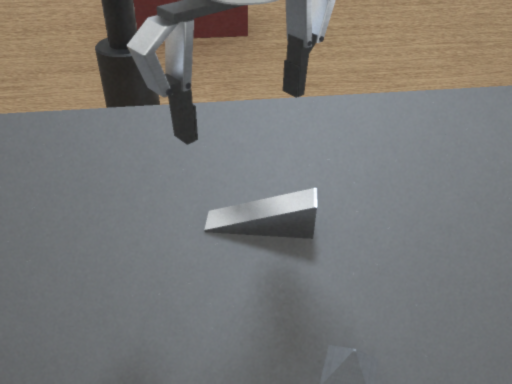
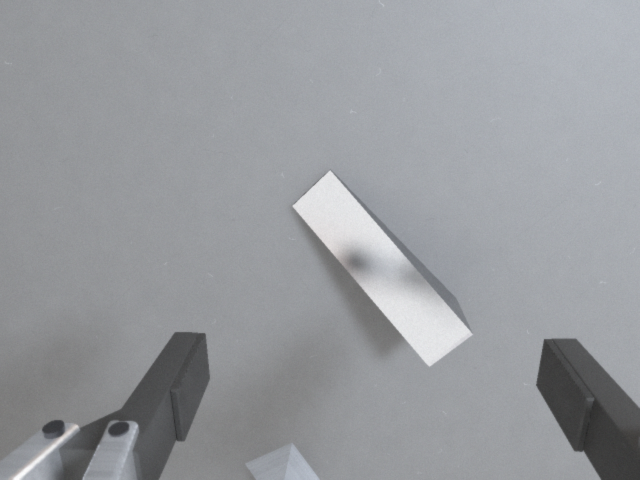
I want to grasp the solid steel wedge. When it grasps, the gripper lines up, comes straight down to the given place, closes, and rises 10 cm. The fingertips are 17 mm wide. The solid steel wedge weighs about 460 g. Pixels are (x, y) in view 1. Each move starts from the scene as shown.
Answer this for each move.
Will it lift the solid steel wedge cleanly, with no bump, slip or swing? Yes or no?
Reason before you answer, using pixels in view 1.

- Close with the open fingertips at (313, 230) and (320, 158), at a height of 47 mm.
Way in: clear.
Between the pads: nothing. They close 8 mm short of it.
Answer: No

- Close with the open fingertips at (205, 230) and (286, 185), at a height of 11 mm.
Way in: clear.
The fingers overlap it by 9 mm from their tips.
They meet a corner or a slope.
That's too steep for friction to hold.
Answer: No

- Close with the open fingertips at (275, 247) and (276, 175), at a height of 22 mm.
Way in: clear.
The fingers overlap it by 8 mm from their tips.
Width at the pads: 27 mm
Once gripped, the pads press on it head-on.
Weight: about 460 g
Center of mass: (275, 216), 1 mm horizontally from the middle of where it's gripped
The pads can hold that.
Answer: Yes
